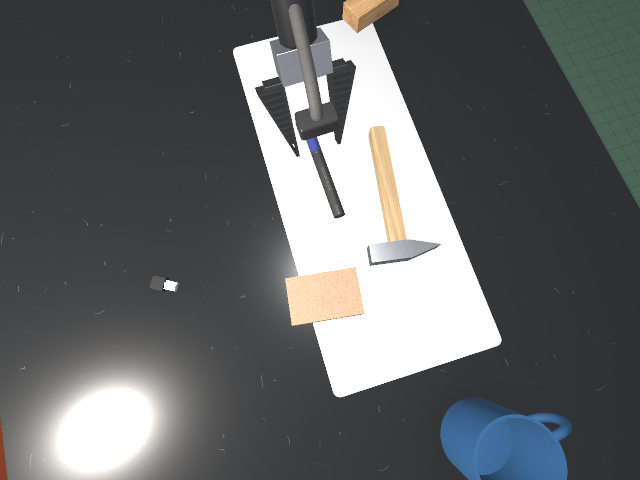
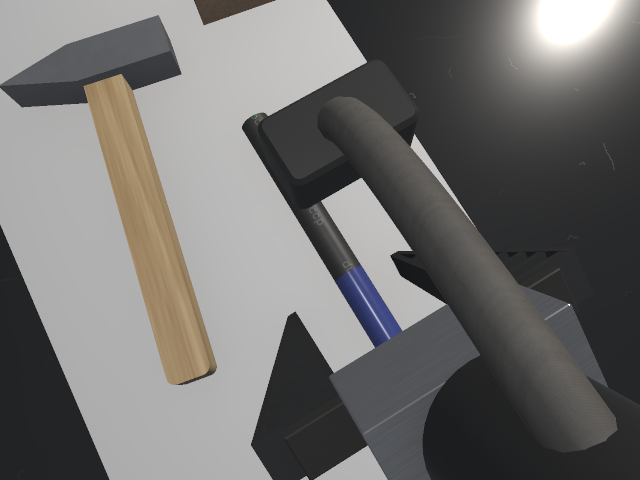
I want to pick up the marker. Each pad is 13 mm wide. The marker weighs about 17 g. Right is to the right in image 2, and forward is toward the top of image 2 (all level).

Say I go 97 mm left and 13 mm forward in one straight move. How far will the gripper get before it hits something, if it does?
About 21 mm
